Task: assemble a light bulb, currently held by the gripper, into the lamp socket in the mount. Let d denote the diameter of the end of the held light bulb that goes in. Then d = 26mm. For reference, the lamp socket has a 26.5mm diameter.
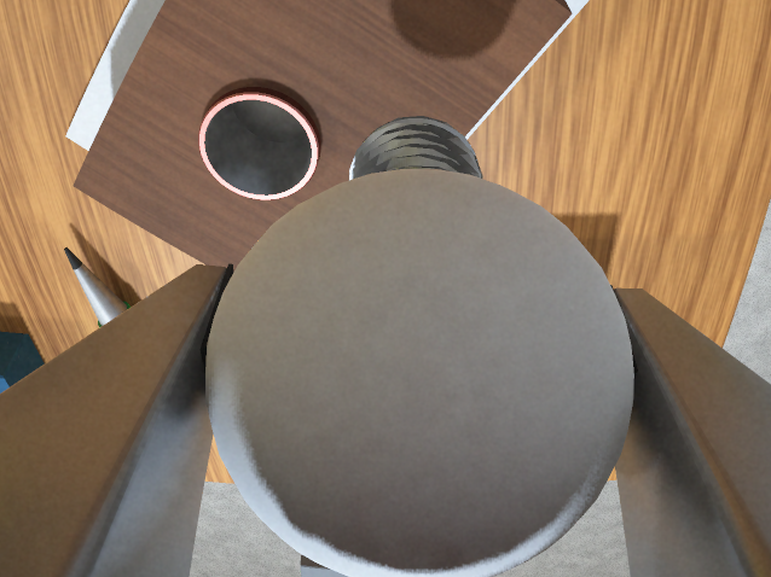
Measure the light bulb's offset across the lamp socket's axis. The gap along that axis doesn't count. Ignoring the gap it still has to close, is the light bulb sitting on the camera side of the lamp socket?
Yes
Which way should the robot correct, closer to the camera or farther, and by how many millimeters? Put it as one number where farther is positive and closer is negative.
+18.7 mm
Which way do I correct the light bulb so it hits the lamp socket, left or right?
left
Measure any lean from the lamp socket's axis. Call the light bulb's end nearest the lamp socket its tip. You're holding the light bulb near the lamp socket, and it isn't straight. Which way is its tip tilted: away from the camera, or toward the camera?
away
